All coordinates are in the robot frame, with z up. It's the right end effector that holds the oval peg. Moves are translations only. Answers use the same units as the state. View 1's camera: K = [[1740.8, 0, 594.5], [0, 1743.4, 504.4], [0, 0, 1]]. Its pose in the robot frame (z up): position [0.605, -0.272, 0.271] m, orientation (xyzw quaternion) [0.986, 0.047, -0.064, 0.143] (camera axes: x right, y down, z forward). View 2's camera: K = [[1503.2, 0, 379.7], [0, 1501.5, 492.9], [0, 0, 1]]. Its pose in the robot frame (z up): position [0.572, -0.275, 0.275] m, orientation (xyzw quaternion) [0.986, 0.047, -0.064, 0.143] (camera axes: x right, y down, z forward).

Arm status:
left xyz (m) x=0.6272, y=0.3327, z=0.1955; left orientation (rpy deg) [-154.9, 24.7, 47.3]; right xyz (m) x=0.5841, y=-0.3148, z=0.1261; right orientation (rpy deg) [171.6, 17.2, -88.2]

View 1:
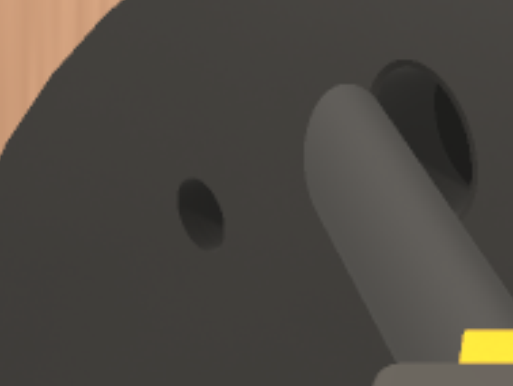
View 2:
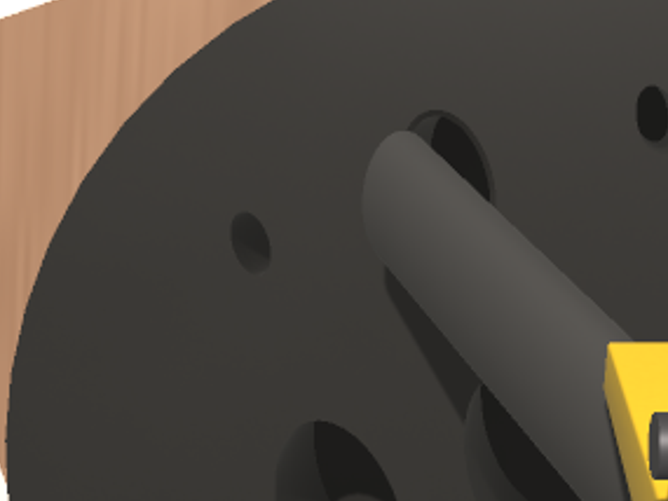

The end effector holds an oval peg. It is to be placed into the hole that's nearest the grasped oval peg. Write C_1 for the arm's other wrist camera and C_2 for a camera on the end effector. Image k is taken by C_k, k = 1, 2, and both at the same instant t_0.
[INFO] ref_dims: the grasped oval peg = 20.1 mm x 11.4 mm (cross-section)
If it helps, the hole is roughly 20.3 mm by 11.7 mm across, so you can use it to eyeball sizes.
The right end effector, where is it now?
x=0.5841, y=-0.3148, z=0.1261
